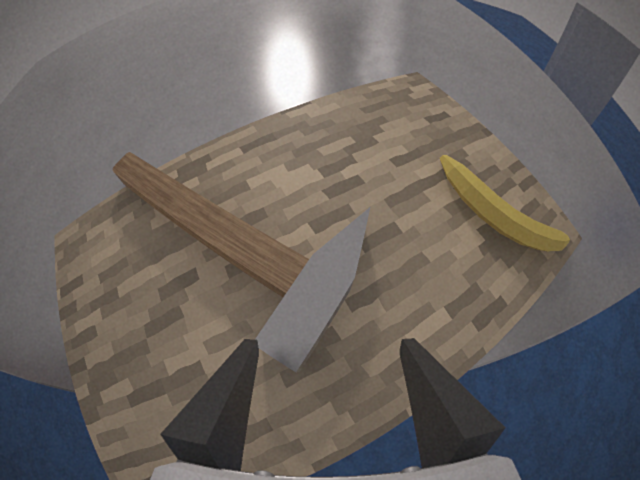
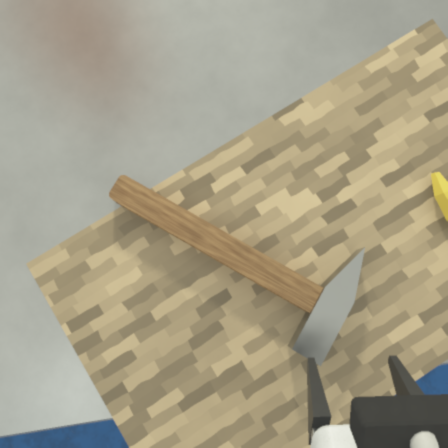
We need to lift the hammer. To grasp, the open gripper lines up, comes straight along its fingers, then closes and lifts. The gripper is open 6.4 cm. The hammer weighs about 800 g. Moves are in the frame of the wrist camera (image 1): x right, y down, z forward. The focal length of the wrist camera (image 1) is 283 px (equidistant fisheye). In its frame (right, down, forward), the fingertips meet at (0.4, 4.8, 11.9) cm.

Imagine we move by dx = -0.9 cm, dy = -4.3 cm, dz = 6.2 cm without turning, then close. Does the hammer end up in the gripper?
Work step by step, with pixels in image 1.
Open fingertips: (263, 246) and (362, 246)
Their height above the table: 3.4 cm
Way in: clear.
Between the pads: nothing. They close 0.1 cm to the side of it.
Answer: No
